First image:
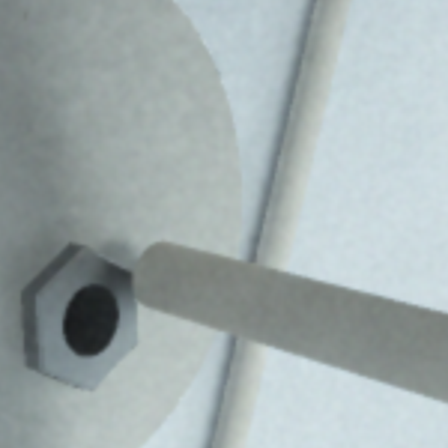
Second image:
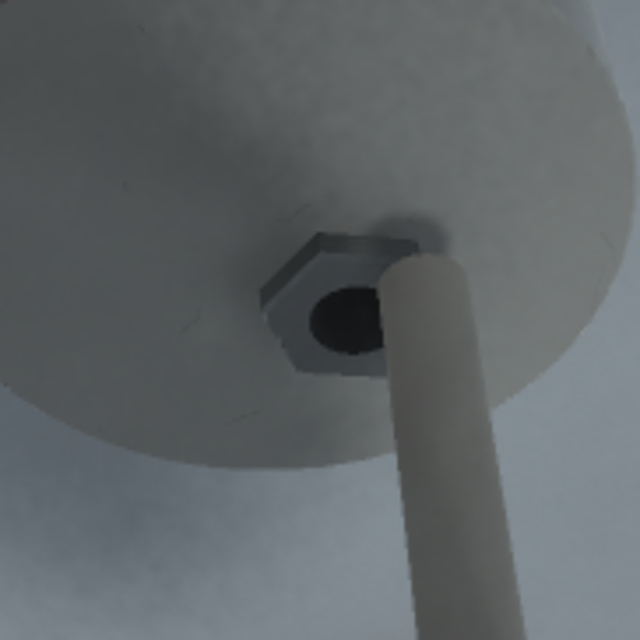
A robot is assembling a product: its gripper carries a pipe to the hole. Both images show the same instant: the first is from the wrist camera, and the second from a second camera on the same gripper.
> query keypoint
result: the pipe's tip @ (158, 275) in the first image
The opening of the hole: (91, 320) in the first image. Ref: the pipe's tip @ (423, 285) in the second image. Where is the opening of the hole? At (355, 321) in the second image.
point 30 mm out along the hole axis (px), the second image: (385, 633)
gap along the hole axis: 0.003 m
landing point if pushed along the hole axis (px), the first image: (139, 271)
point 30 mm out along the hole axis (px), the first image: (334, 378)
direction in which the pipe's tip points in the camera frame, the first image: [-0.59, -0.29, 0.76]
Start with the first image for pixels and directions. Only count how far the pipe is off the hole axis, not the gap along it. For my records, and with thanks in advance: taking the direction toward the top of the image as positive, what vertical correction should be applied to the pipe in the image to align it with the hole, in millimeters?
-6 mm
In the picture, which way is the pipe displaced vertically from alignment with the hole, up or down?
Up
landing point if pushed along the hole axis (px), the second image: (419, 262)
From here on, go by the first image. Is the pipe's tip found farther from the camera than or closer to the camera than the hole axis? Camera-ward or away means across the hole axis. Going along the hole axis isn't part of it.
farther
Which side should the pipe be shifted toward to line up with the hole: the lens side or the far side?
the lens side
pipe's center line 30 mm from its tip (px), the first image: (410, 347)
